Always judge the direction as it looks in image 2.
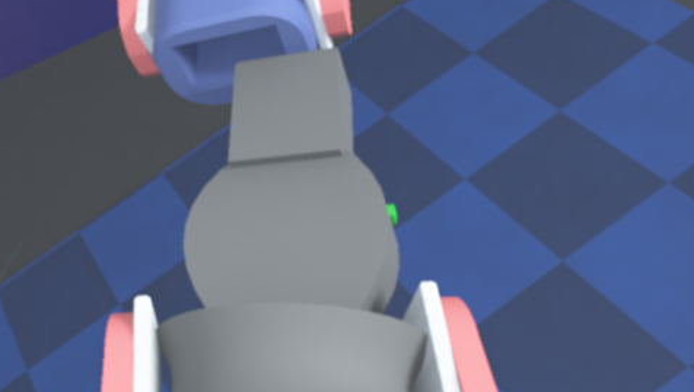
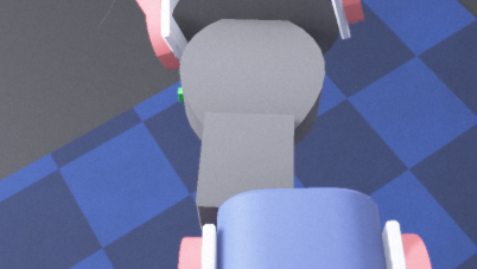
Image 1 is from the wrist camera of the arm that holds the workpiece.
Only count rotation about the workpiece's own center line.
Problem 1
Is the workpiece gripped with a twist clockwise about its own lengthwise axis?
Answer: yes
